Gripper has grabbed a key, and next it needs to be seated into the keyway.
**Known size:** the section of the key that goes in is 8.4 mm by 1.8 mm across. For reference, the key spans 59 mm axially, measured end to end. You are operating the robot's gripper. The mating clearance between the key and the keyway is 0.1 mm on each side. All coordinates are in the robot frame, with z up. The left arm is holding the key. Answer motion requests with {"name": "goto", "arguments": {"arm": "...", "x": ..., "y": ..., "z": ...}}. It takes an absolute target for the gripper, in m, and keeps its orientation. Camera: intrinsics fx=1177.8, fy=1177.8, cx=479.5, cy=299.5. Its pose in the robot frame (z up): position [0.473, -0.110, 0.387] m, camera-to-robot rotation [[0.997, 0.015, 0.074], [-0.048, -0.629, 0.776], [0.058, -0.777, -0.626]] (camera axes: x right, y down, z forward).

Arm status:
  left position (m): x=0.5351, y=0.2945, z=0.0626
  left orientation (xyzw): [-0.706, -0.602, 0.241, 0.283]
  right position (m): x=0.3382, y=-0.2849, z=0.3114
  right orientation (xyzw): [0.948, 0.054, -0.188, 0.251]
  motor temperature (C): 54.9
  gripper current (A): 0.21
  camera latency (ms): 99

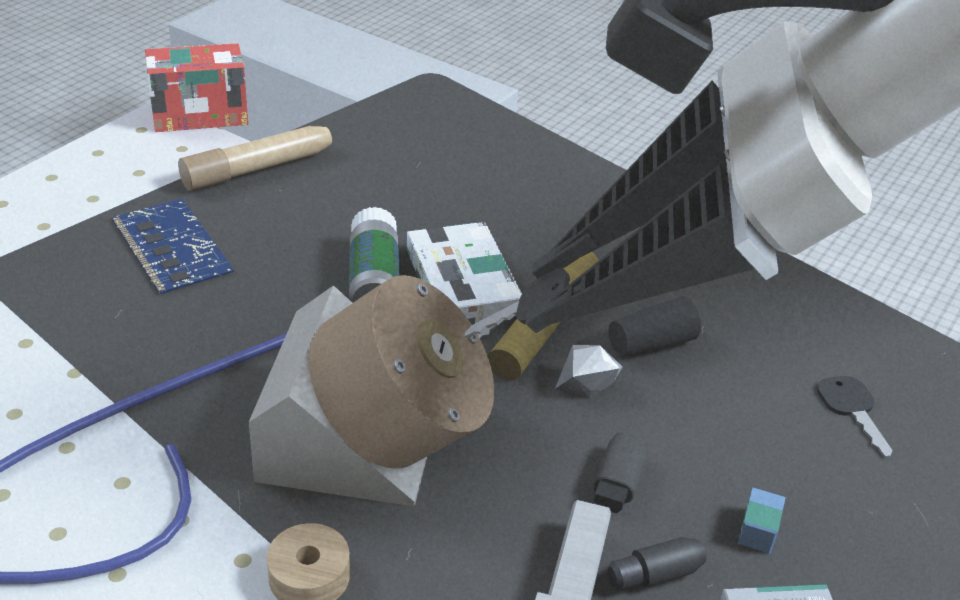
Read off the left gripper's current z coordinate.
0.0626
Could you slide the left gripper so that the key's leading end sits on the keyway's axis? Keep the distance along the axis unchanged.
{"name": "goto", "arguments": {"arm": "left", "x": 0.5345, "y": 0.2952, "z": 0.0633}}
